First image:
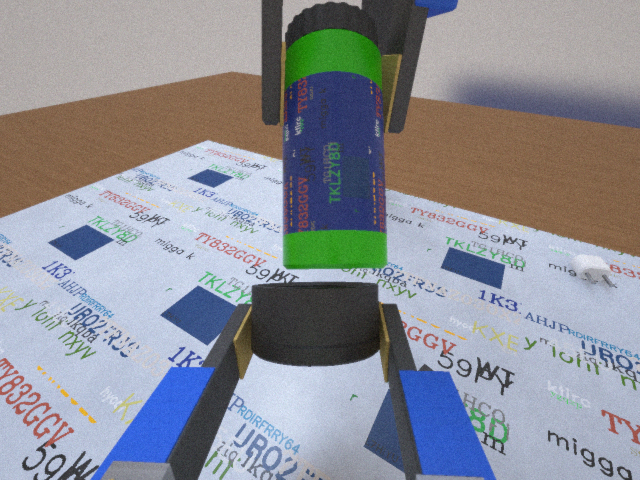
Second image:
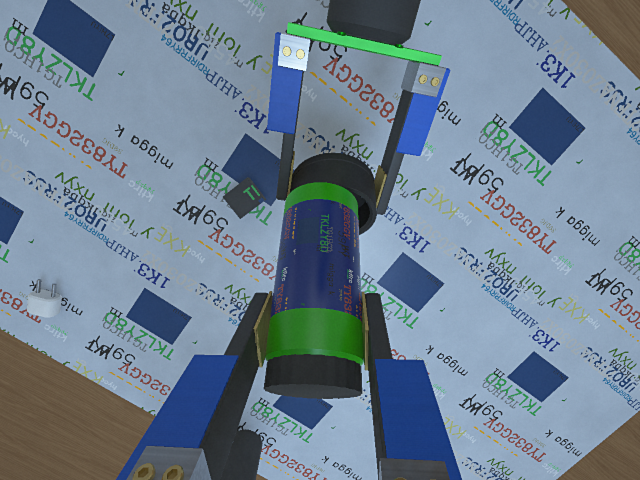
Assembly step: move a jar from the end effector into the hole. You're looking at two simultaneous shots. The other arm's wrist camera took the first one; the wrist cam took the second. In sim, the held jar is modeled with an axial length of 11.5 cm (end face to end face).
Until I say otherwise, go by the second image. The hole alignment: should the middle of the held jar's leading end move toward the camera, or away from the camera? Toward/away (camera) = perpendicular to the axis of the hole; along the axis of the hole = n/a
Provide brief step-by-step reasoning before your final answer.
The second image: leading end at (321, 205), hole at (331, 216)
The first image: leading end at (334, 268), hole at (315, 284)
Let g be the gap along the axis, d the offset away from the second image's camera, and s the offset to the right in the second image
s ≈ -7.7 mm
In the second image it looks -7.1 mm out along the axis: 0.79 g + 0.62 d + 0.01 s = -7.1
In the first image it looks 7.1 mm out along the axis: 1.0 g + 0.05 d = 7.1
Solving: g = 8.2 mm, d = -21.8 mm
So: Away
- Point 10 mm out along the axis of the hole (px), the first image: (314, 265)
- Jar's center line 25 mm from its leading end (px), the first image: (333, 216)
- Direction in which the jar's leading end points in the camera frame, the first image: [0.01, 1.00, -0.09]
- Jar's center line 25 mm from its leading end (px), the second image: (320, 236)
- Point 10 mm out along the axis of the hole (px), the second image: (331, 227)
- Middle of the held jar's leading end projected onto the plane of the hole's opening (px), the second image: (321, 196)
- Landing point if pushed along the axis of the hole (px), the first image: (335, 286)
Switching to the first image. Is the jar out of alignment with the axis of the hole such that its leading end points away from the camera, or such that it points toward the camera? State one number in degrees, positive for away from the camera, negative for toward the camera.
0
